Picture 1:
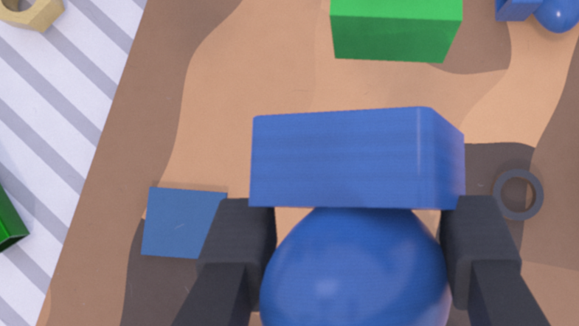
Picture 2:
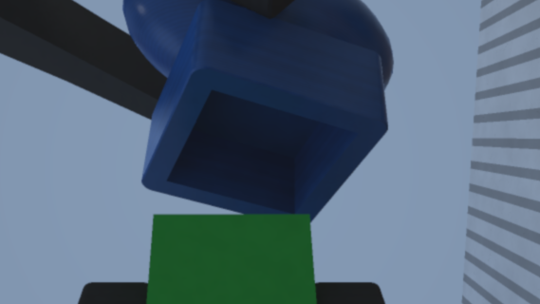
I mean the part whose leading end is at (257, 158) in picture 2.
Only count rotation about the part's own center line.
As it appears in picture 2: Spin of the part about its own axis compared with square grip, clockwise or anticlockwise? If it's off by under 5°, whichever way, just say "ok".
clockwise
